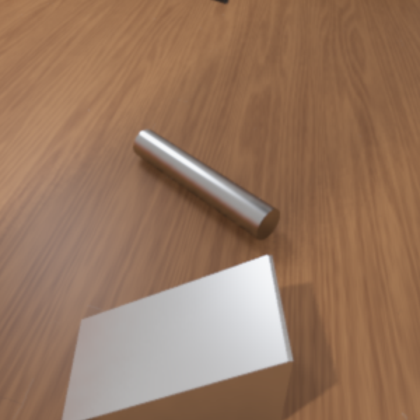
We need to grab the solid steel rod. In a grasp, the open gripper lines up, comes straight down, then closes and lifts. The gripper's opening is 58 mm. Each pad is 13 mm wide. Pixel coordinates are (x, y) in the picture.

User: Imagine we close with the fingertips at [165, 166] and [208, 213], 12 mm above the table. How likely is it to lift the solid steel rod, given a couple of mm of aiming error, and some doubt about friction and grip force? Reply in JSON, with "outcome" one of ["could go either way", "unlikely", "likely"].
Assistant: {"outcome": "unlikely"}
